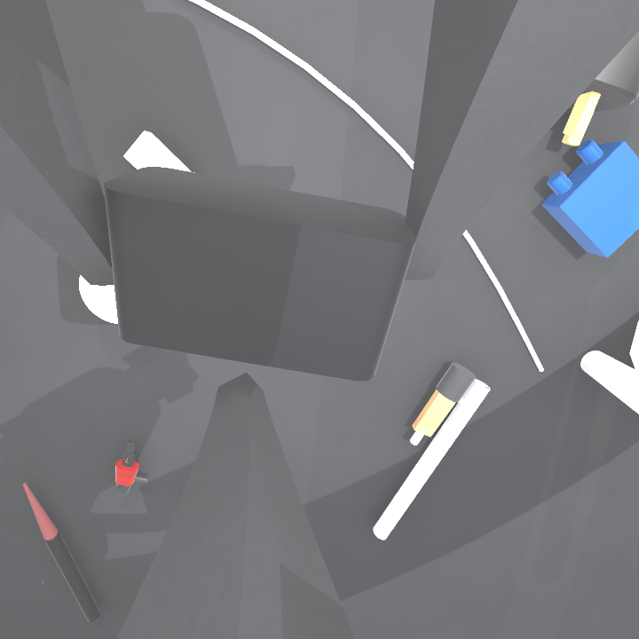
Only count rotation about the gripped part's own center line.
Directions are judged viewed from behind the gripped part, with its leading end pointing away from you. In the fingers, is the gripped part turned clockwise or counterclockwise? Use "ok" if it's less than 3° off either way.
Clockwise
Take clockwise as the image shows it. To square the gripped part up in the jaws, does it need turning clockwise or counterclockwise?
Counterclockwise
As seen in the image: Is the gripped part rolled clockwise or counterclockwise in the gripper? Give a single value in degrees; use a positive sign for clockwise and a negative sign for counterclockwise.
6
